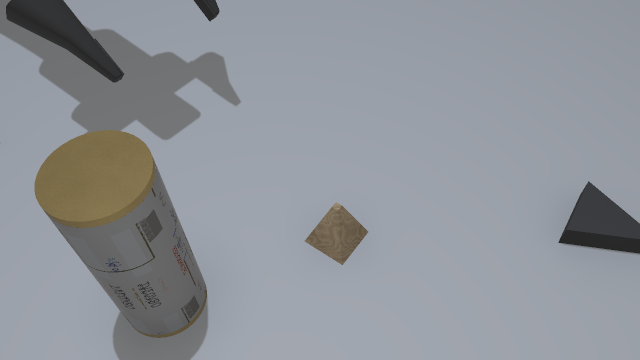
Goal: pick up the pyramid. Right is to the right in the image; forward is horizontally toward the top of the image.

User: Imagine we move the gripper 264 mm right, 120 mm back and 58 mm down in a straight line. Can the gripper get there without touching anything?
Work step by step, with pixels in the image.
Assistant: Path of the gripper's tip: (169, 46) to (576, 236)
Height above the table: 88 mm to 30 mm
Nothing is in the way.
Answer: Yes.
